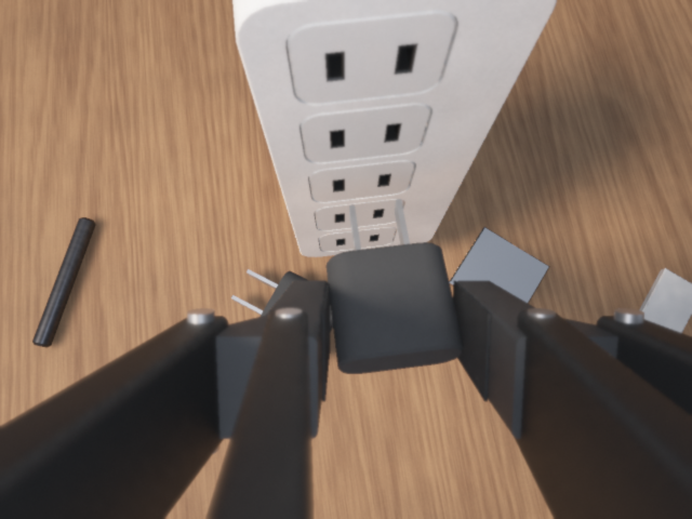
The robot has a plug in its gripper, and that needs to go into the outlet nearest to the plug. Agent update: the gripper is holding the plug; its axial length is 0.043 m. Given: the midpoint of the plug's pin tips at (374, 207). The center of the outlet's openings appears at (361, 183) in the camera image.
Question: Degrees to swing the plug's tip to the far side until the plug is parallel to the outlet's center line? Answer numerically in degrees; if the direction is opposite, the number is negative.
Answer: -10
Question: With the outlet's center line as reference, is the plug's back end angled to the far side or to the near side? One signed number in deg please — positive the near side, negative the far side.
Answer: 10
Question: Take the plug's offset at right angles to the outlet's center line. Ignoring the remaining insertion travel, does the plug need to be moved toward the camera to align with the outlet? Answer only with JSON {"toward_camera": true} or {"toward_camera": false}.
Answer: {"toward_camera": true}
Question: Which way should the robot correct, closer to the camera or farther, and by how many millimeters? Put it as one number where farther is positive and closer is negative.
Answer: -1 mm
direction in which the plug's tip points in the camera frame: [-0.12, -0.89, 0.43]
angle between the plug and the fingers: 56°
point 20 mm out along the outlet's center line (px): (371, 251)
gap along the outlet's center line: 7 mm
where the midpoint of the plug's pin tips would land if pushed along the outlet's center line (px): (371, 183)
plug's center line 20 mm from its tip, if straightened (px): (385, 277)
